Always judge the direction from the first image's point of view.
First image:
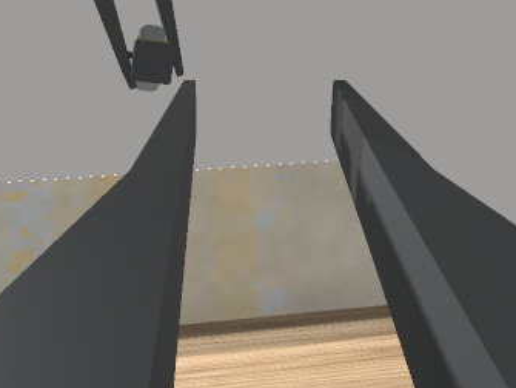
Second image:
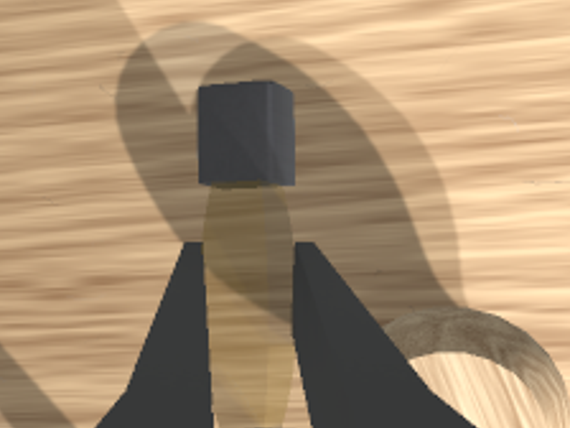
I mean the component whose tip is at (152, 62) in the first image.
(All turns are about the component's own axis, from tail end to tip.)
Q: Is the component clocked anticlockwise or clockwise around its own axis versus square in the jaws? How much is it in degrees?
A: 22.1° clockwise

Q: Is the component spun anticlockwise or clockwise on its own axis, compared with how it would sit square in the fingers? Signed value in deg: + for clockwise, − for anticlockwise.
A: 22.1
